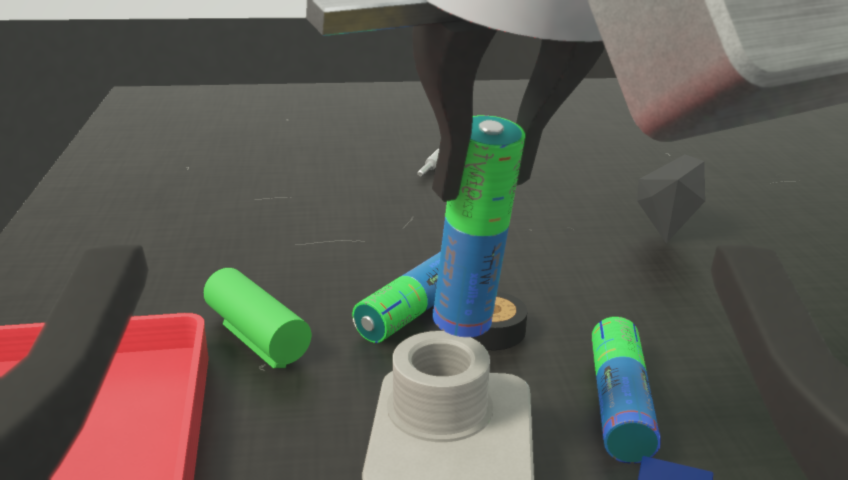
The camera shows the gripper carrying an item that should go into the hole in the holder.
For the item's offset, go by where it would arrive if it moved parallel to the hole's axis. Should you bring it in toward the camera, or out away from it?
Out away from it

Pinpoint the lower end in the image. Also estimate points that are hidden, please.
(462, 318)

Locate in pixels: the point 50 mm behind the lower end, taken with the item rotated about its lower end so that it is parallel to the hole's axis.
(468, 167)

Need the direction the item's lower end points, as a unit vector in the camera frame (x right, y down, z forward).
[-0.09, 0.82, 0.57]

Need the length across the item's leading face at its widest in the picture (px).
59 px

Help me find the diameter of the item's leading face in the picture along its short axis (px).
37 px

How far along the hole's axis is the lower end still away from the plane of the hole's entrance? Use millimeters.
16 mm

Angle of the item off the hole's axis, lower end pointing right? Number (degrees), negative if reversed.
-5

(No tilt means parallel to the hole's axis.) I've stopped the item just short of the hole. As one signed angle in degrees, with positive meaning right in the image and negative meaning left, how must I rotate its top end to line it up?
-5°

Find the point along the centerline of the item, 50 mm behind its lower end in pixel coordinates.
(483, 178)

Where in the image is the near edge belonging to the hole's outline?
(440, 374)

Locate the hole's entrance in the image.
(441, 356)

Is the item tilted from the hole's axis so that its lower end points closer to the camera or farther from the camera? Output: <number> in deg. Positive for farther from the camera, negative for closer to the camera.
8

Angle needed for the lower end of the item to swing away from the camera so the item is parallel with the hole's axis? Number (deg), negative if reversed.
-8
